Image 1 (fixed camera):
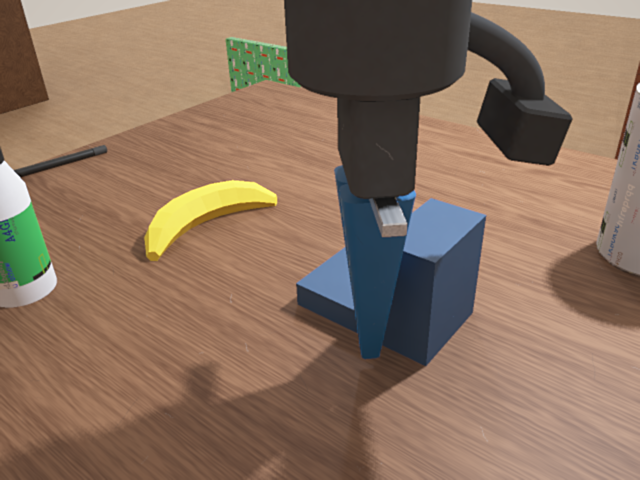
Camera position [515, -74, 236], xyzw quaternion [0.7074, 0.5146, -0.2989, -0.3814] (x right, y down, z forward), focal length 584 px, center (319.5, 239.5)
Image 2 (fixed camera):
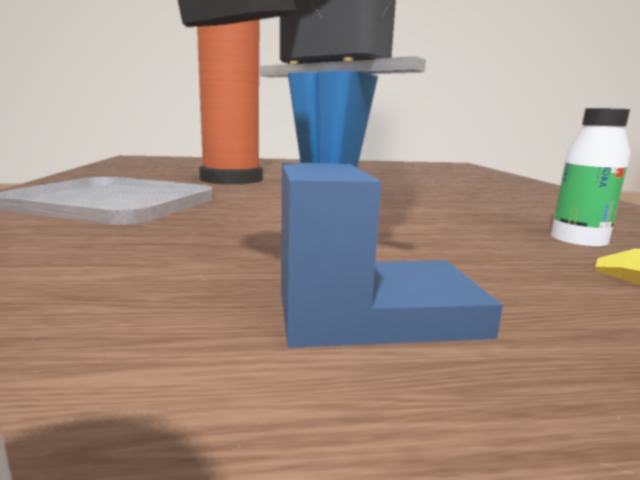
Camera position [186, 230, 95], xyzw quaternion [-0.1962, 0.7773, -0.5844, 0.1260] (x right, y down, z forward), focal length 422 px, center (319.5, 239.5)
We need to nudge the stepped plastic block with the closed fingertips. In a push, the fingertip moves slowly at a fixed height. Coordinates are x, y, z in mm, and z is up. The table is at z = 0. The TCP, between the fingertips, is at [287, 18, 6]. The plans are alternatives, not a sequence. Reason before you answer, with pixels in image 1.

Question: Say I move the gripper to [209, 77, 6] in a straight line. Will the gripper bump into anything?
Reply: Path of the gripper's tip: [369, 355] to [409, 261]
Height above the table: 6 mm to 6 mm
After 1 mm, a finger hits the stepped plastic block at [387, 244].
Answer: Yes.

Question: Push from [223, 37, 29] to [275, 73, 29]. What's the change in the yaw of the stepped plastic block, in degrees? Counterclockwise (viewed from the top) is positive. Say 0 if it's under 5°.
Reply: Center of mass: [407, 282]
Path: [362, 255] to [451, 290]
Looking along the push, its line passes 7 mm left of the center of mass.
Pushing on the left turns it clockwise.
Answer: -22

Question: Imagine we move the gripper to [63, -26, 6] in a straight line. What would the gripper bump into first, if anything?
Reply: Path of the gripper's tip: [369, 355] to [227, 194]
Height above the table: 6 mm to 6 mm
After 1 mm, a finger hits the stepped plastic block at [385, 243].
Answer: The stepped plastic block
